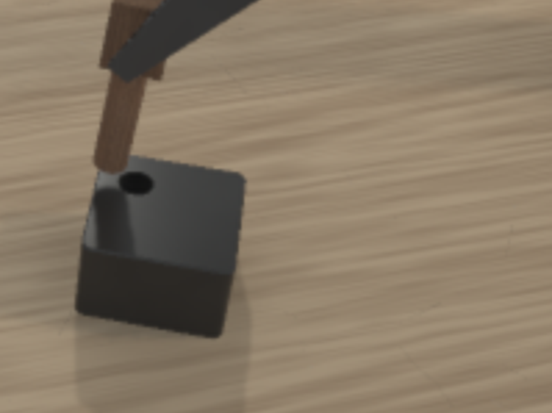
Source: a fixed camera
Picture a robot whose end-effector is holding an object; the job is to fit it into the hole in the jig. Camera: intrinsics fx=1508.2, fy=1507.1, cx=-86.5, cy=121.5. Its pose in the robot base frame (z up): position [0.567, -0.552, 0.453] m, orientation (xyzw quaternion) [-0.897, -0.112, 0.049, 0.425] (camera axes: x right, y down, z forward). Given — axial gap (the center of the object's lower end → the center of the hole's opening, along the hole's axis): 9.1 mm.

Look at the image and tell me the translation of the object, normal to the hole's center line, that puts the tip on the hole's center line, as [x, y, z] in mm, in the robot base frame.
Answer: [11.7, -0.3, 0.0]

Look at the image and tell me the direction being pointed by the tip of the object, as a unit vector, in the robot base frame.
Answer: [-0.08, 0.08, -0.99]

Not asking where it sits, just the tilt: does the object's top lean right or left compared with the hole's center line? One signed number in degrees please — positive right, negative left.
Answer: 4

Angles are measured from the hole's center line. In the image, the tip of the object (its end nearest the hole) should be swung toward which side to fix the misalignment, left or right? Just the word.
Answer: right

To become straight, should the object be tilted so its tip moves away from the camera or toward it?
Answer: It should be tilted so its tip moves toward the camera.

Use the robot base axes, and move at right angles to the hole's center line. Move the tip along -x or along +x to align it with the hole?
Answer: +x

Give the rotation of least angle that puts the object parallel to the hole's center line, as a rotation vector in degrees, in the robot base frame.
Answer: [-5, -4, 0]

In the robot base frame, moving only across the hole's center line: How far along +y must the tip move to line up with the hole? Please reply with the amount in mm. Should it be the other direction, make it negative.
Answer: -0.3

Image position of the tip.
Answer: (110, 161)

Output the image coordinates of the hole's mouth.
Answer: (136, 183)

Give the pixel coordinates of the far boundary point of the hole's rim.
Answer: (137, 171)

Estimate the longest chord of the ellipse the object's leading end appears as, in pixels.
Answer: 35

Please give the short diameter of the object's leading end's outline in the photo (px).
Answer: 25

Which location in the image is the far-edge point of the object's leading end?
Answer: (111, 149)

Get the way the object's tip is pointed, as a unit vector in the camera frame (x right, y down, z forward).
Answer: [-0.06, 0.70, 0.71]

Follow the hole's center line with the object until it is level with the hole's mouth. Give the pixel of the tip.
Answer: (108, 177)
